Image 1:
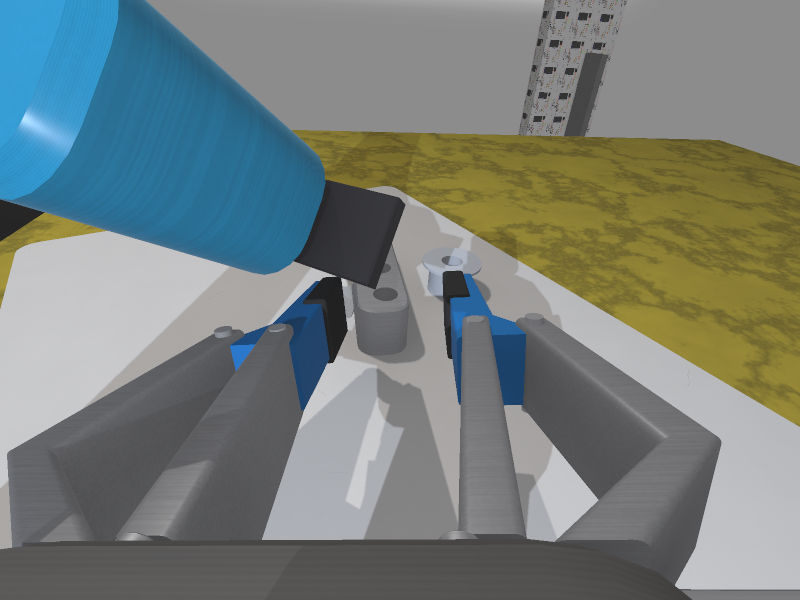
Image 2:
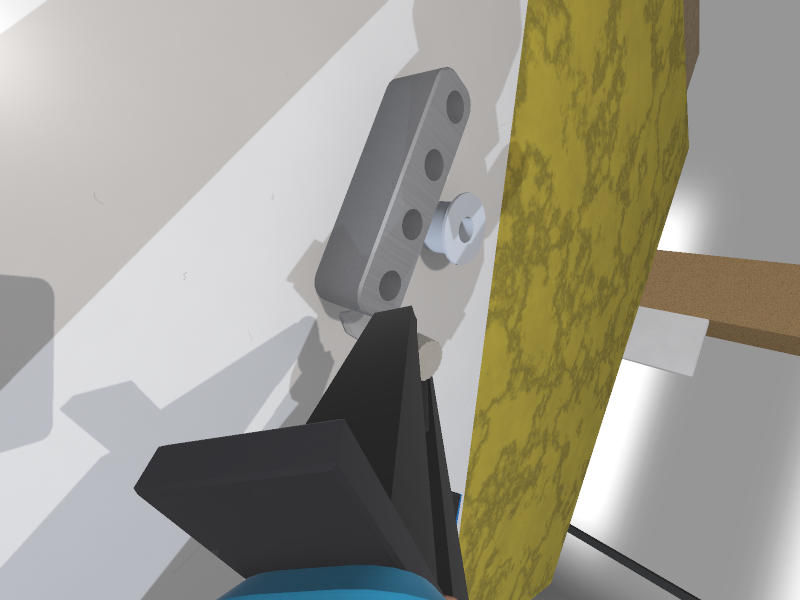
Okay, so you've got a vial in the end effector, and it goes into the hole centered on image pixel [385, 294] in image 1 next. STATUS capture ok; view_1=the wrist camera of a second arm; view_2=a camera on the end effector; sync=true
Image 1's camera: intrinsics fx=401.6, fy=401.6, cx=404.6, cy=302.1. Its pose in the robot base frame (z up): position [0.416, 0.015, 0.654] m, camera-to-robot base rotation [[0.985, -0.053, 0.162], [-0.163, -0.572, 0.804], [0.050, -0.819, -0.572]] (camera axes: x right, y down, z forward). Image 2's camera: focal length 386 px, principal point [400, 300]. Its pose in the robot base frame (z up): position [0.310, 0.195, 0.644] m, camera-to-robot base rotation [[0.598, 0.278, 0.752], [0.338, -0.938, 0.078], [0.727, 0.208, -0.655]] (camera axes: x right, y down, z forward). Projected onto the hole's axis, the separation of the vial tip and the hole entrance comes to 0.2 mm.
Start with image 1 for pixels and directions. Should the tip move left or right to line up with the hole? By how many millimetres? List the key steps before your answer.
Tip at [348, 316], hole at [385, 294]
Gap along the axis ≈ 0.2 mm
Pushed straight in, it lands at [348, 316]
Its miss has a component of 36.7 px left
Scale that way ≈ 1.74 px/mm
Offset = 36.7 / 1.74 = 21.1 mm
Final answer: right, 21.1 mm

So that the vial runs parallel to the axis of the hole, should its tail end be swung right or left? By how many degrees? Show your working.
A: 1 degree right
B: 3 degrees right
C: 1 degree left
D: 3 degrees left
Tip at [348, 316]
20 mm back along its center line: [345, 287]
If it were straight, that would be at [347, 285]
The difference has a component of 1.9 px left
At about 1.94 px/mm, that's 1.9 / 1.94 = 1.0 mm
Its tail end leans asin(1.0 / 20) = 3° that way, so its tip points right
Final answer: B

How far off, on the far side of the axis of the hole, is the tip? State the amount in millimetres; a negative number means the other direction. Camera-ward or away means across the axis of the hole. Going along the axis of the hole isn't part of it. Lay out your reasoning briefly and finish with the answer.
Image 1: tip at [348, 316], hole at [385, 294]
Image 2: tip at [341, 314], hole at [390, 285]
Let g be the gap along the axis, d the offset away from image 1's camera, and s the offset to the right in image 1
s ≈ -21.1 mm
In image 1 it looks -12.9 mm out along the axis: 0.83 g + 0.56 d + 0.03 s = -12.9
In image 2 it looks 17.2 mm across the axis (down is positive): -0.97 d + 0.23 s = 17.2
Solving: g = 0.6 mm, d = -22.7 mm
Final answer: -22.7

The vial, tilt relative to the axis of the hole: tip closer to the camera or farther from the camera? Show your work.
If it were straight, the vial would be seen about 53° from end-on
It's seen about 48° from end-on
Its tail end leans 53 - 48 = 5° closer to the camera, so its tip points farther from the camera
Final answer: farther
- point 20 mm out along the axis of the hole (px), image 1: [386, 265]
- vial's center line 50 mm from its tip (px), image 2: [423, 358]
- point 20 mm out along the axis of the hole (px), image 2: [422, 294]
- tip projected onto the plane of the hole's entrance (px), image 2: [340, 314]

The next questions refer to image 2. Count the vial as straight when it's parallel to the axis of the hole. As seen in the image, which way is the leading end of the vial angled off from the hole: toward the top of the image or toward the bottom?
top

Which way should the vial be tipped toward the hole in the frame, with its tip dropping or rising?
dropping
